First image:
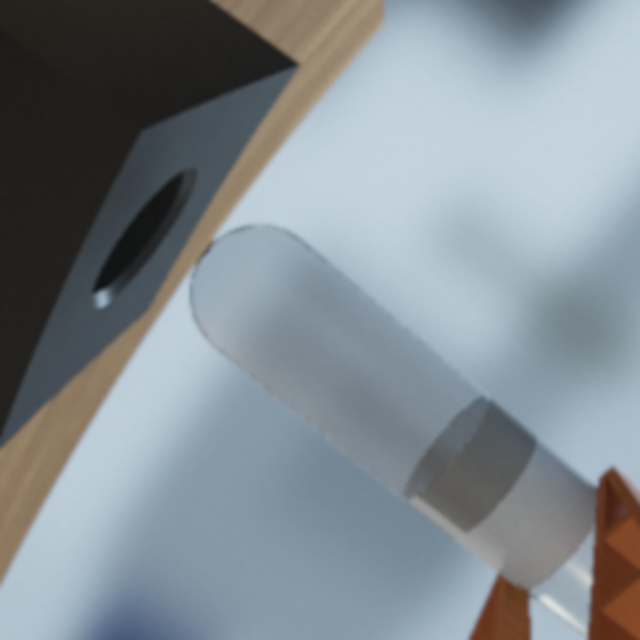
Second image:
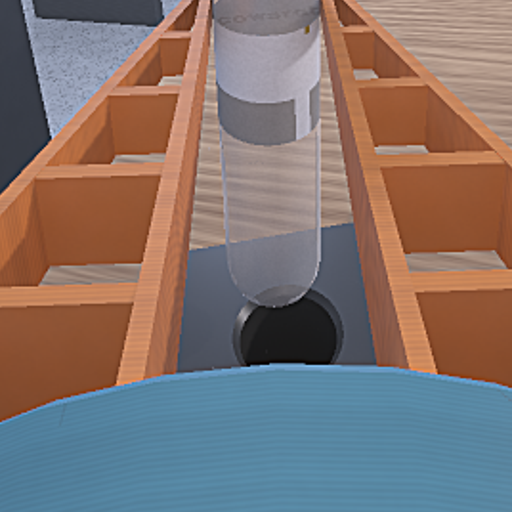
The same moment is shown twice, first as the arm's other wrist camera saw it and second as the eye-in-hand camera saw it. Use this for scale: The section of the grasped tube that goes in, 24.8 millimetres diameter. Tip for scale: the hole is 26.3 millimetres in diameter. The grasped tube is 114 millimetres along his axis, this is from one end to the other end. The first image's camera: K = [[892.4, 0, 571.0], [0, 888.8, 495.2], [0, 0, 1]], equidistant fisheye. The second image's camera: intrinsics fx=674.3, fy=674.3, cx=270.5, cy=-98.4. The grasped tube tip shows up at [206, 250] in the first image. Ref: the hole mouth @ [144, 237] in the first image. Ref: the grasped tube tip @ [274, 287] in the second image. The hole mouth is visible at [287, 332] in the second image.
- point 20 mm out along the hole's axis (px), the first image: [232, 303]
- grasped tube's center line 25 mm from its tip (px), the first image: [312, 338]
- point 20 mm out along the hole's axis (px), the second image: [282, 275]
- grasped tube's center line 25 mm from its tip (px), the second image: [272, 214]
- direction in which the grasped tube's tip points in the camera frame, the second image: [0.02, 0.95, 0.32]
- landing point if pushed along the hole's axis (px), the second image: [277, 315]
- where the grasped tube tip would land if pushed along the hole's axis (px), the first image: [163, 218]

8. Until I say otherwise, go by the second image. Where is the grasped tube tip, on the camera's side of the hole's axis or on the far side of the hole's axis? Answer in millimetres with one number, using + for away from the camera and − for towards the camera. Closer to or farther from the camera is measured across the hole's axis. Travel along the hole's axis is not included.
5.4

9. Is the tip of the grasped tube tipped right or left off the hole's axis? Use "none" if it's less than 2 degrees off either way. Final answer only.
left

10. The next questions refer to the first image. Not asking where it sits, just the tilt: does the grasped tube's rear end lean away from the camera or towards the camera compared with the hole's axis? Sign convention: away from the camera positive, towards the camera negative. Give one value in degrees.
1
